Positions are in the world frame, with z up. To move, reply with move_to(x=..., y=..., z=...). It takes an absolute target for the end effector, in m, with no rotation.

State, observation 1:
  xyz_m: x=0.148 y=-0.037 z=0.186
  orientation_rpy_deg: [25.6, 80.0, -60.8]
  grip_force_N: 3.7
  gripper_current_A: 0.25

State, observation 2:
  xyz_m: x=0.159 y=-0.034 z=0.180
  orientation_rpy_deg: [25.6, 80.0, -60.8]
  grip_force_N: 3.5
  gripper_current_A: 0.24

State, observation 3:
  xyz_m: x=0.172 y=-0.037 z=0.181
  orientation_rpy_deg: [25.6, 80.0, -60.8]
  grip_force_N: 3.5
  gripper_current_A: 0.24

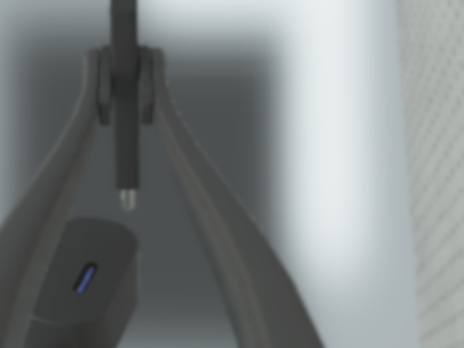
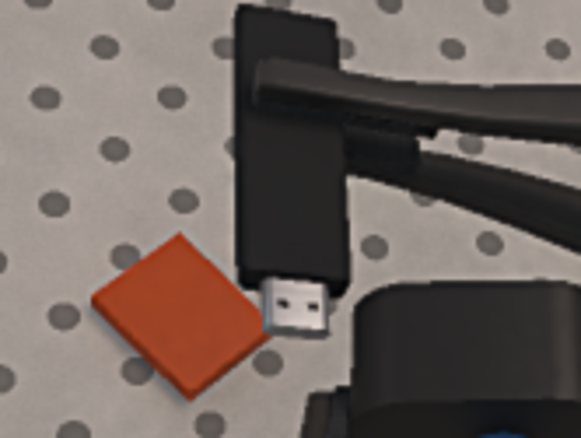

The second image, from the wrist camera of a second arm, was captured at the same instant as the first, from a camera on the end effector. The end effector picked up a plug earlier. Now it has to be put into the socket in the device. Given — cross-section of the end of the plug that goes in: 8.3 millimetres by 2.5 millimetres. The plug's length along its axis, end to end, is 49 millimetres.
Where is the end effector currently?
x=0.172 y=-0.037 z=0.181

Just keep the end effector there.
move_to(x=0.172, y=-0.037, z=0.181)
